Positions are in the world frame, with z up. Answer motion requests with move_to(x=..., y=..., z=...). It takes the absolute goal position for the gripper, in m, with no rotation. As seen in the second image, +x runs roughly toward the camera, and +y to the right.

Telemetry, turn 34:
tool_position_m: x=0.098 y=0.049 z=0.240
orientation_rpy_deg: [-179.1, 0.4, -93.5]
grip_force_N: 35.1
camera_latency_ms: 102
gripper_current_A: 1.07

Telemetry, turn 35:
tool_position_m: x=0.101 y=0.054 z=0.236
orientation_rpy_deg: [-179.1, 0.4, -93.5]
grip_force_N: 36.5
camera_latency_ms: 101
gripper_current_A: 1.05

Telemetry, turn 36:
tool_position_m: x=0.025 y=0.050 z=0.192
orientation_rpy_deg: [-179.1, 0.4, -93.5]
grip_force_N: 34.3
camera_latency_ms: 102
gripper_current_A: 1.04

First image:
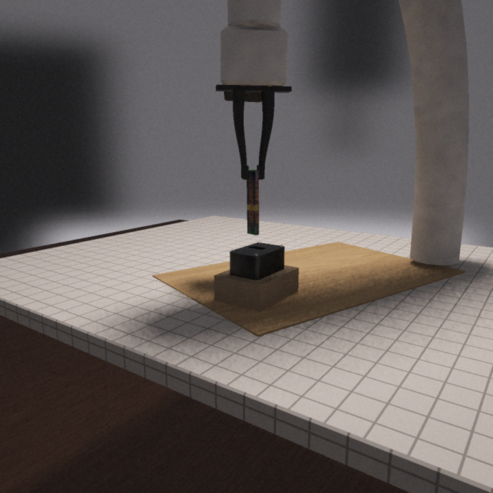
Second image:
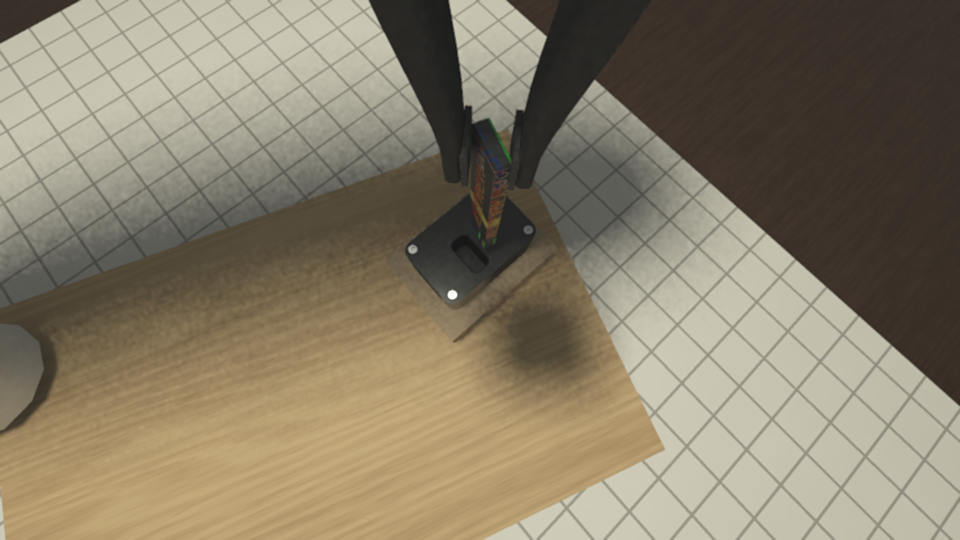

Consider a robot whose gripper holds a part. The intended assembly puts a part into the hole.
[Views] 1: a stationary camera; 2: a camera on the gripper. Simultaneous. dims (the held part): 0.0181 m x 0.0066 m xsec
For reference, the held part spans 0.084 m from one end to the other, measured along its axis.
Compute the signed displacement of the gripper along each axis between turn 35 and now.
x=-0.076 y=-0.004 z=-0.044
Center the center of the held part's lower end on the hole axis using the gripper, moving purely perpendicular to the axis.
move_to(x=0.032, y=0.043, z=0.192)
